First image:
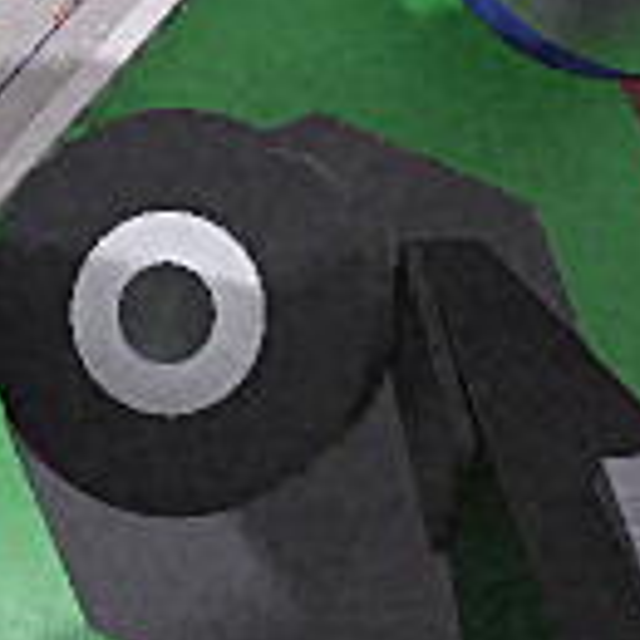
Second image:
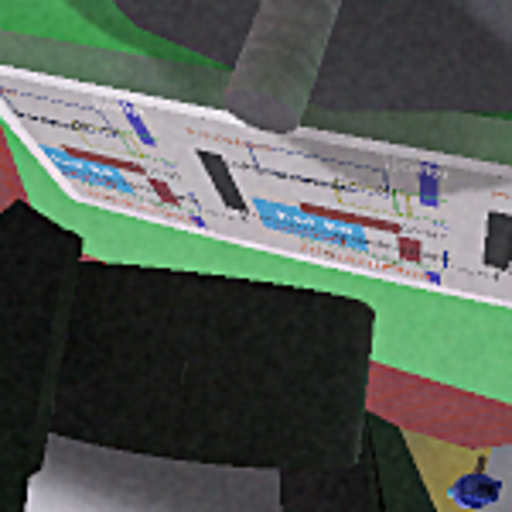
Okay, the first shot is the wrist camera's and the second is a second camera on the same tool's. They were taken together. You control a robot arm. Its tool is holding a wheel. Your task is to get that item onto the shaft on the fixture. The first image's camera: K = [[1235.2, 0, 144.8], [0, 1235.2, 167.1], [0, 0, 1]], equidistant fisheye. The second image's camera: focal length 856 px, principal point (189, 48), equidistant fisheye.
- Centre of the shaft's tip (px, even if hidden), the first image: (284, 403)
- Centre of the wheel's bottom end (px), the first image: (218, 311)
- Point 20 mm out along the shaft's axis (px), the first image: (294, 424)
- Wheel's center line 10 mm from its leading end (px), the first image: (190, 312)
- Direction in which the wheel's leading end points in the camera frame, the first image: [0.34, 0.10, 0.94]
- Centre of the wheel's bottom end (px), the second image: (207, 289)
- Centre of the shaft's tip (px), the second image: (260, 112)
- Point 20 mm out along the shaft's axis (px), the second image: (194, 285)
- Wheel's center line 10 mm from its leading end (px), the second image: (196, 376)
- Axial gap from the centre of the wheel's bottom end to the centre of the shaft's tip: 16 mm
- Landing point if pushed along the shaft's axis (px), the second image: (255, 164)
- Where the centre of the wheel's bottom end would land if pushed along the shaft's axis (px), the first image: (219, 307)
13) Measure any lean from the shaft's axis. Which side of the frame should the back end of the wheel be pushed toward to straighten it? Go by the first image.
Right
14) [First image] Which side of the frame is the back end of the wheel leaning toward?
Left
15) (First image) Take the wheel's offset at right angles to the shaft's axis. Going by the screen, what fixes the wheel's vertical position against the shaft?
Bring it lower
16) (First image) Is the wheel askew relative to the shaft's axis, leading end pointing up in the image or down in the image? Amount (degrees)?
1.4 degrees down
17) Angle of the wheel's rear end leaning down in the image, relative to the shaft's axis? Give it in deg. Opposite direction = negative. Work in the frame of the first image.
-1.4
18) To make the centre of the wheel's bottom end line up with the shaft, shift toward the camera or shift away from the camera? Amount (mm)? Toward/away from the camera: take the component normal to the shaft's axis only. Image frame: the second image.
14 mm toward
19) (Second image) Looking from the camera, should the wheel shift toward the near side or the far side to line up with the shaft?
Near side
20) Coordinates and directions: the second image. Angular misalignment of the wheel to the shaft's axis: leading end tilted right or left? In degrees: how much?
13.4 degrees left
